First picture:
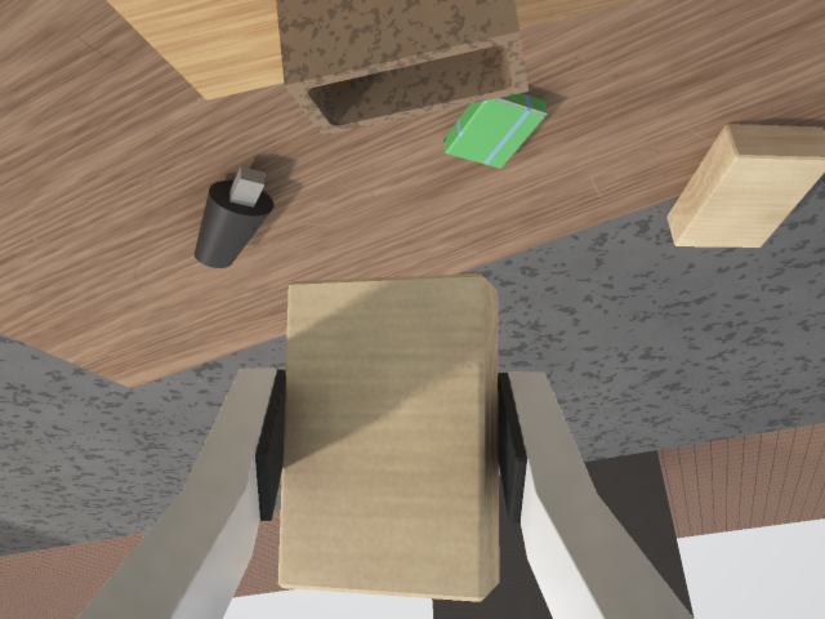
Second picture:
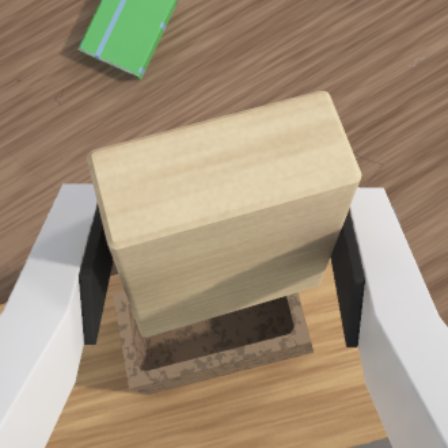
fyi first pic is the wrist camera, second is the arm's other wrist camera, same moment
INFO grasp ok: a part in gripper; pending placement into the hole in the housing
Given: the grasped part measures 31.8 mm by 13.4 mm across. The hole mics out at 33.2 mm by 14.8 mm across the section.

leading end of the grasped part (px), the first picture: (394, 284)
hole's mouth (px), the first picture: (412, 88)
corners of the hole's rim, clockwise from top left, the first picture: (304, 89), (505, 43), (513, 87), (332, 127)
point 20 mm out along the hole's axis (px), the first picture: (427, 198)
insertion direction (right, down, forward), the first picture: [-0.12, -0.97, 0.23]
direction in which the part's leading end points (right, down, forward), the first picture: [0.01, -0.99, 0.15]
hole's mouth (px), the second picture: (209, 317)
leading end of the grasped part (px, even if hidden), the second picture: (222, 275)
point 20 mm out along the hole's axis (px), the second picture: (194, 300)
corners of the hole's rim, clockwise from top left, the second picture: (126, 302), (278, 263), (295, 332), (139, 373)
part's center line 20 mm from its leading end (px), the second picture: (223, 236)
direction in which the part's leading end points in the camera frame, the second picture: [-0.03, 0.45, 0.89]
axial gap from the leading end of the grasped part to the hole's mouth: 33.3 mm
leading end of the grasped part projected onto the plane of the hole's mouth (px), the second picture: (243, 308)
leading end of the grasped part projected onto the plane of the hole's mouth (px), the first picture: (371, 97)

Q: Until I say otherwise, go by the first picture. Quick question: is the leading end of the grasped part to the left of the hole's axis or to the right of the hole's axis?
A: left

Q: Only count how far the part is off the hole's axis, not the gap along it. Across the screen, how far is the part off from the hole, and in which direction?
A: 7.1 mm to the left

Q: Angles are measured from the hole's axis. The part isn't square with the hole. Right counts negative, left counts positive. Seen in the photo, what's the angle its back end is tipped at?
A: 8°

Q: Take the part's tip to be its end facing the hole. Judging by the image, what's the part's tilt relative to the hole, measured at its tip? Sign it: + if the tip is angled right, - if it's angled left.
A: 8°

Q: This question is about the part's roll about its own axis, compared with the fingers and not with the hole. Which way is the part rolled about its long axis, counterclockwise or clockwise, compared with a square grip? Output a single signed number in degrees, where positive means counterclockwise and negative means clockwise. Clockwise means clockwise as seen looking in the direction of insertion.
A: 17

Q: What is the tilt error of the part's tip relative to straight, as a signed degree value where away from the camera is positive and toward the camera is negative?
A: -4°

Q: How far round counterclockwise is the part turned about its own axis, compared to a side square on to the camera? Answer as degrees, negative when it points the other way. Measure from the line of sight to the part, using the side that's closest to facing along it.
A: 17

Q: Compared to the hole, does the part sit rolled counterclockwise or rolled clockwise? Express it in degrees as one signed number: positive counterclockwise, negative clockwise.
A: 4

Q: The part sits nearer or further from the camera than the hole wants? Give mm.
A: Further, 1.3 mm.

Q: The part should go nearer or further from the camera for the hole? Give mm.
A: Nearer, 1.3 mm.

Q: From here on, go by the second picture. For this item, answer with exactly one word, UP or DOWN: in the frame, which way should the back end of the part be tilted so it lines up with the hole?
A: DOWN

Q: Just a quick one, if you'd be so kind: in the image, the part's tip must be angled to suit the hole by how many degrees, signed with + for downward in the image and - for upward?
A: -5°

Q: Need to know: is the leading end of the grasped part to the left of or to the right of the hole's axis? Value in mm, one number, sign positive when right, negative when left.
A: 7.1

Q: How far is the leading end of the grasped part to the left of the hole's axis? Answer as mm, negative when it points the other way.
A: -7.1
